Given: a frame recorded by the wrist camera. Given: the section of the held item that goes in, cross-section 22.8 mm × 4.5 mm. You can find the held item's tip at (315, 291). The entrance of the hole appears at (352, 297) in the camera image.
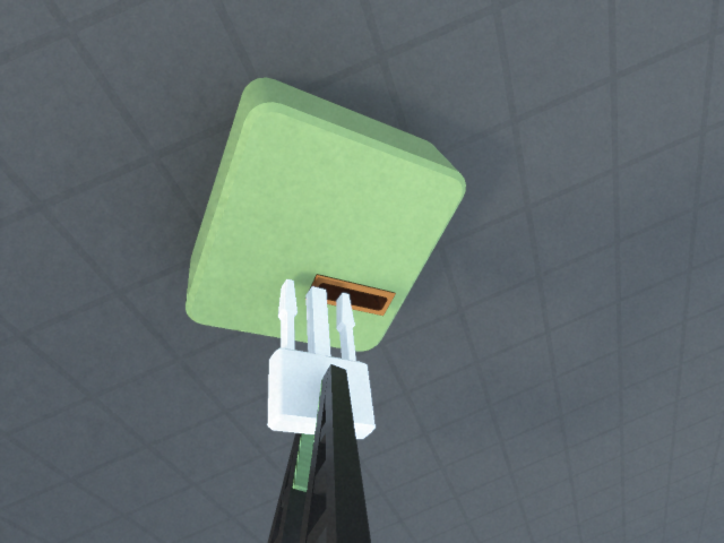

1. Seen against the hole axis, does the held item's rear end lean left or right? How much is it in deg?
9° left
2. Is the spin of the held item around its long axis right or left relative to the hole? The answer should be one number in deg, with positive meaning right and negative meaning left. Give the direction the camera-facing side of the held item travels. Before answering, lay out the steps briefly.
Across its tip, its midline runs from (283, 283) to (345, 298)
Matched to the hole, that would run from (283, 284) to (346, 298)
So it's rolled about 1° right
So: 1
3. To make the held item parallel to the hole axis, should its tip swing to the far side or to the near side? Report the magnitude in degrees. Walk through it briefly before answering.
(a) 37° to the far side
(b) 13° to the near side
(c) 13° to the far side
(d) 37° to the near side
If it were straight, the held item would be seen about 38° from end-on
It's seen about 51° from end-on
Its rear end leans 51 - 38 = 13° to the far side, so its tip points to the near side
So: c
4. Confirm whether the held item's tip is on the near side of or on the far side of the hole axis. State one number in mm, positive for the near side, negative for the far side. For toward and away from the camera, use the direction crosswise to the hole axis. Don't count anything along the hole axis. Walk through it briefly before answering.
Tip at (315, 291), hole at (352, 297)
Gap along the axis ≈ 2.1 mm
Pushed straight in, it lands at (314, 287)
Its miss has a component of 20.4 px to the near side
Scale that way ≈ 2.51 px/mm
Offset = 20.4 / 2.51 = 8.1 mm
So: 8.1
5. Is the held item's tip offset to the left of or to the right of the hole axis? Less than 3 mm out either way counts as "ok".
Left
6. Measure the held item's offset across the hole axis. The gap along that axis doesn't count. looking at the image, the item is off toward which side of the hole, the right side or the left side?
the left side
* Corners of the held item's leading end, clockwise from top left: (286, 279), (349, 294), (342, 302), (281, 288)
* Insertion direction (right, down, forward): [-0.24, -0.55, 0.80]
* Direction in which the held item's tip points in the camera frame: [-0.12, -0.74, 0.66]
